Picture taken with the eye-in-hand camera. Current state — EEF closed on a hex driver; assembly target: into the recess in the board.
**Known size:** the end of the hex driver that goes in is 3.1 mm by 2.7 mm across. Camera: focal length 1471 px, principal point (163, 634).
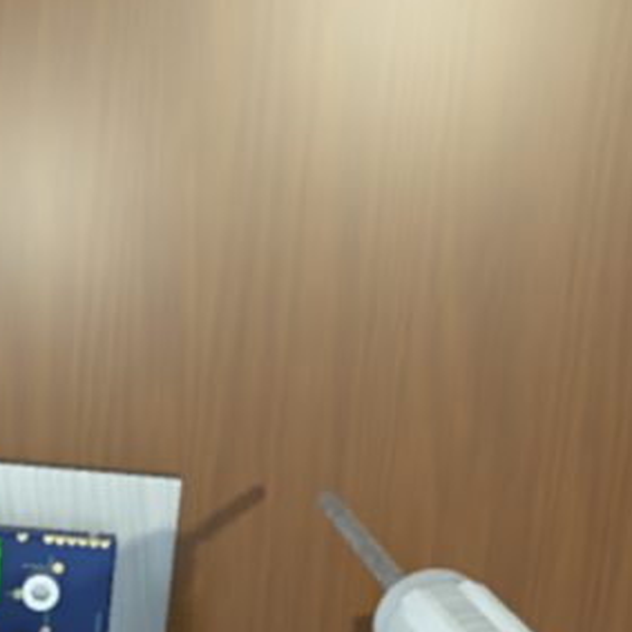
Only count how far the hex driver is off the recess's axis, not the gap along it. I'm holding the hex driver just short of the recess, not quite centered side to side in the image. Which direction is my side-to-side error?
Rightward.
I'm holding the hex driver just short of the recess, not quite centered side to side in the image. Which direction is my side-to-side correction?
Leftward.
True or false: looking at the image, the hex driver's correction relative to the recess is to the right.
False
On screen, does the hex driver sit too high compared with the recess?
Yes
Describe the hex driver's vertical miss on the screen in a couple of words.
Too far up
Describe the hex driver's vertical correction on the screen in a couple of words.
Move it down
